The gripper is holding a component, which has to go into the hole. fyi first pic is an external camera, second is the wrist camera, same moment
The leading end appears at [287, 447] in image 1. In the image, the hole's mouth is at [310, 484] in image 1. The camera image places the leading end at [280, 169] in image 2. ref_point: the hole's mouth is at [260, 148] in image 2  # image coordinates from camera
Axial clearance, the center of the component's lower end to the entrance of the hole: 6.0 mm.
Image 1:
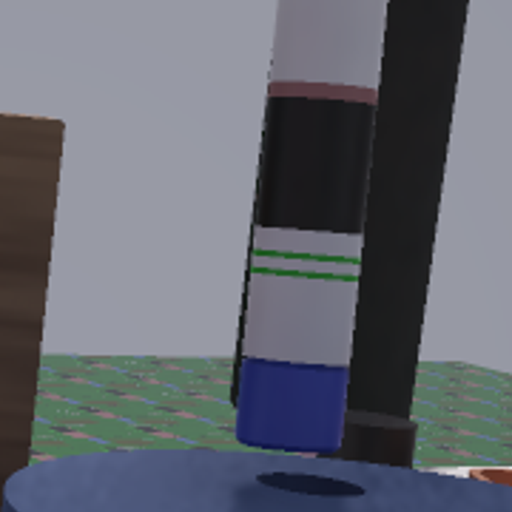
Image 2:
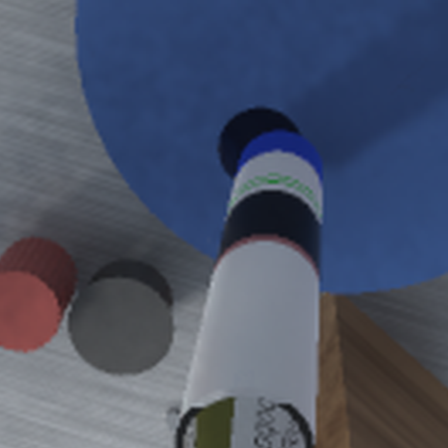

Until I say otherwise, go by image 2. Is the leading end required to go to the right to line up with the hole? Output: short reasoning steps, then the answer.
Leading end at [280, 169], hole at [260, 148]
Gap along the axis ≈ 6.0 mm
Pushed straight in, it lands at [280, 161]
Its miss has a component of 20.8 px to the right
Scale that way ≈ 4.78 px/mm
Offset = 20.8 / 4.78 = 4.4 mm
Final answer: No
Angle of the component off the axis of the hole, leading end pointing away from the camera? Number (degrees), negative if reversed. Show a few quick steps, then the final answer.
If it were straight, the component would be seen about 16° from end-on
It's seen about 20° from end-on
Its rear end leans 20 - 16 = 4° further from the camera, so its leading end points nearer to the camera
Final answer: -4
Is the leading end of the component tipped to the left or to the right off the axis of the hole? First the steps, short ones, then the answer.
Leading end at [280, 169]
50 mm back along its center line: [267, 270]
If it were straight, that would be at [280, 254]
The difference has a component of 12.2 px to the left
At about 6.14 px/mm, that's 12.2 / 6.14 = 2.0 mm
Its rear end leans asin(2.0 / 50) = 2° that way, so its leading end points to the right
Final answer: Right
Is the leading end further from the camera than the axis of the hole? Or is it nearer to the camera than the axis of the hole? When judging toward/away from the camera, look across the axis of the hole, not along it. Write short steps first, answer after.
Image 2: leading end at [280, 169], hole at [260, 148]
Image 1: leading end at [287, 447], hole at [310, 484]
Let g be the gap along the axis, d the offset away from image 2's camera, and s the offset to the right in image 2
s ≈ 4.4 mm
In image 2 it looks 3.9 mm out along the axis: 0.26 g + 0.96 d - 0.03 s = 3.9
In image 1 it looks 5.5 mm out along the axis: 0.98 g + 0.1 d - 0.15 s = 5.5
Solving: g = 6.0 mm, d = 2.6 mm
Final answer: Further
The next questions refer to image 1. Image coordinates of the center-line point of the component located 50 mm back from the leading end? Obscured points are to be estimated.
[318, 135]
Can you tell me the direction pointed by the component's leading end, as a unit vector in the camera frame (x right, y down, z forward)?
[-0.08, 0.99, 0.11]
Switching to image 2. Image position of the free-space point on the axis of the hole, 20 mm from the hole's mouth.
[258, 175]
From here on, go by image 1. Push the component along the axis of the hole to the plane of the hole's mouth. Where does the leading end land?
[282, 483]
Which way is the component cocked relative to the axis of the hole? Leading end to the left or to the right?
Right
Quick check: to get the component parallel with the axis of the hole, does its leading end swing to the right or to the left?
Left
